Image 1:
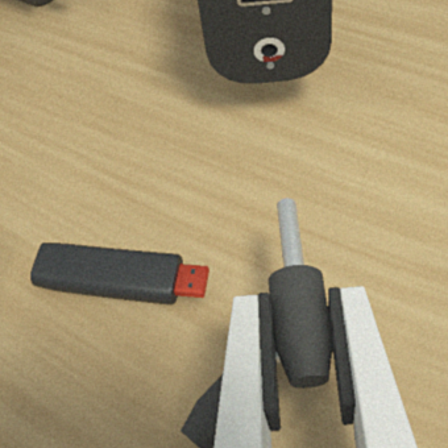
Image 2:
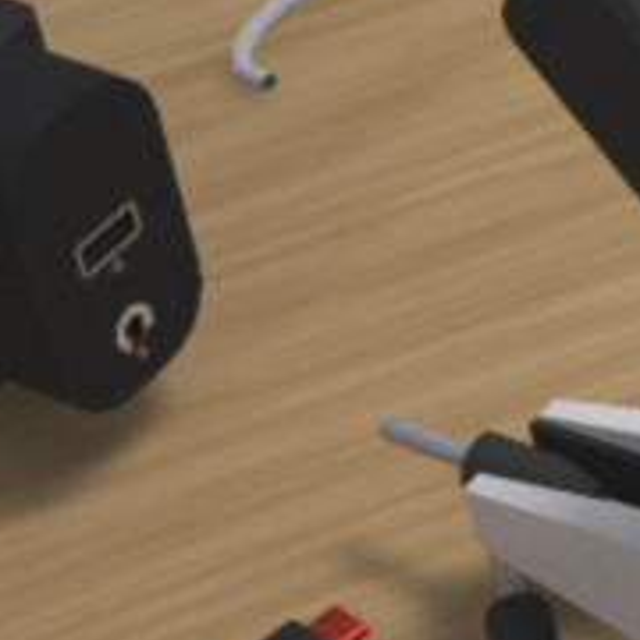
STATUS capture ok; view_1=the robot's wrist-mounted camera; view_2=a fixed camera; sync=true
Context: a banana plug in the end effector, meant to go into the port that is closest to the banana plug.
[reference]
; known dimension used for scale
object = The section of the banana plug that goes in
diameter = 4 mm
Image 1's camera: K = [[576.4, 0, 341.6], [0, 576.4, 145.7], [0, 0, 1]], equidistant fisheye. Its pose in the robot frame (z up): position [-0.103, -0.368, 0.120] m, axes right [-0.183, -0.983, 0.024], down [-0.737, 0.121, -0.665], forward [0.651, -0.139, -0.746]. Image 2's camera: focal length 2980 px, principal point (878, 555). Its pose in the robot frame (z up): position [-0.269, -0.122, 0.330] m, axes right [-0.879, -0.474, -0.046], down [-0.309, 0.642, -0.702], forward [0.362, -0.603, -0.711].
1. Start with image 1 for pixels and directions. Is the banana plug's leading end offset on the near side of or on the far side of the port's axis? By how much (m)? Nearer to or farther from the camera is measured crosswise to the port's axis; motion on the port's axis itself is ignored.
0.001 m to the far side
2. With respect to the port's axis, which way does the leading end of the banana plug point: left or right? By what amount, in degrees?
0°
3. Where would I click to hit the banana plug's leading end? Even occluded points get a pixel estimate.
(286, 202)
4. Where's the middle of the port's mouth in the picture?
(269, 50)
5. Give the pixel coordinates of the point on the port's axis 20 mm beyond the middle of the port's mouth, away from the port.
(274, 102)
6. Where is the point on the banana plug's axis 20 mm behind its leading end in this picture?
(296, 287)
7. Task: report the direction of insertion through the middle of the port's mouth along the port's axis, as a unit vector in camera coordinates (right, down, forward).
[-0.16, -0.74, 0.65]
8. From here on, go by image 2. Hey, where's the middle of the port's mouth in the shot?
(134, 327)
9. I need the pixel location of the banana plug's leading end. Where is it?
(384, 425)
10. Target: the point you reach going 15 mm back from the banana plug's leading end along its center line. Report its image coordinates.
(464, 456)
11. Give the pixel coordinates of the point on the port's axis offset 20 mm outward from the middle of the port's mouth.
(233, 365)
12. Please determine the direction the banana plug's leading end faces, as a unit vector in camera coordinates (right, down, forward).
[-0.87, -0.33, 0.38]
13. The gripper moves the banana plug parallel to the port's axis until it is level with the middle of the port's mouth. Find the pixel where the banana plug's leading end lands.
(135, 330)
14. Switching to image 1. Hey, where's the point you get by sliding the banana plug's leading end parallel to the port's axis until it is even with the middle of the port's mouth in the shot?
(269, 51)
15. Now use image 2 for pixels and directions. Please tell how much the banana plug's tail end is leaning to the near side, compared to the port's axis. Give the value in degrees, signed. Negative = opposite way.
0
